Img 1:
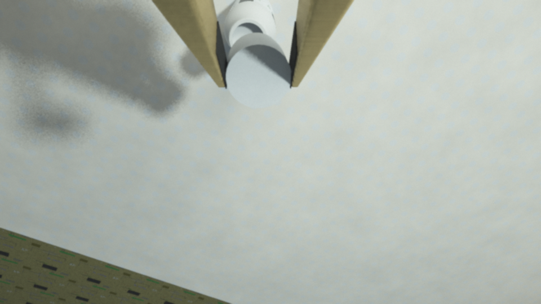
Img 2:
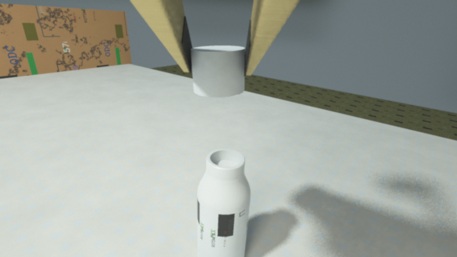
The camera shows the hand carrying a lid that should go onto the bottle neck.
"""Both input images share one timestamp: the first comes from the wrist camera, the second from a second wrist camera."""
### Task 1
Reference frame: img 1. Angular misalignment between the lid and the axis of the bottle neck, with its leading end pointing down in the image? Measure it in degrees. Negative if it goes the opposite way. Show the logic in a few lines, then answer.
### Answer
Leading end at (256,62)
20 mm back along its center line: (258,73)
If it were straight, that would be at (255,73)
The difference has a component of 0.1 px up in the image
At about 1.76 px/mm, that's 0.1 / 1.76 = 0.1 mm
Its tail end leans asin(0.1 / 20) = 0° that way
So: 0

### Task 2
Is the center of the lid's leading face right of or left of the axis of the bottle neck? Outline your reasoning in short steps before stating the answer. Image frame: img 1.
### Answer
Leading end at (256,62), bottle neck at (248,40)
Gap along the axis ≈ 53.6 mm
Pushed straight on, it lands at (257,41)
Its miss has a component of 9.2 px right
Scale that way ≈ 1.3 px/mm
Offset = 9.2 / 1.3 = 7.1 mm
So: Right

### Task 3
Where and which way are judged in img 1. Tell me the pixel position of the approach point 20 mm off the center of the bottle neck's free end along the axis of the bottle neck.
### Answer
(247,46)

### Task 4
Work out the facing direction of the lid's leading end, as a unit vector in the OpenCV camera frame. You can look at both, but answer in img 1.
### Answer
[-0.09, -0.56, 0.82]

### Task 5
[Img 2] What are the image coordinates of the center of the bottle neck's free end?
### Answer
(225,158)

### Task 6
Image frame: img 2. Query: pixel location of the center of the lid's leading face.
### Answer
(219,90)

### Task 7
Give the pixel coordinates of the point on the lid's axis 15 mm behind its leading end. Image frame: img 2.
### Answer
(218,68)

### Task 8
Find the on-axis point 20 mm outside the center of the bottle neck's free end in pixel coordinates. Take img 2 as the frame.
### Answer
(227,134)

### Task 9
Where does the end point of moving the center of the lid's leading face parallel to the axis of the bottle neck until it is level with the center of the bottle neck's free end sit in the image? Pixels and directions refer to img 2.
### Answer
(216,156)

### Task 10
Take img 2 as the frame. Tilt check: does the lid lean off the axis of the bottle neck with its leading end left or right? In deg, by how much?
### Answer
4° right

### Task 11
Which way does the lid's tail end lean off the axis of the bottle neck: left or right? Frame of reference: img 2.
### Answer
Left
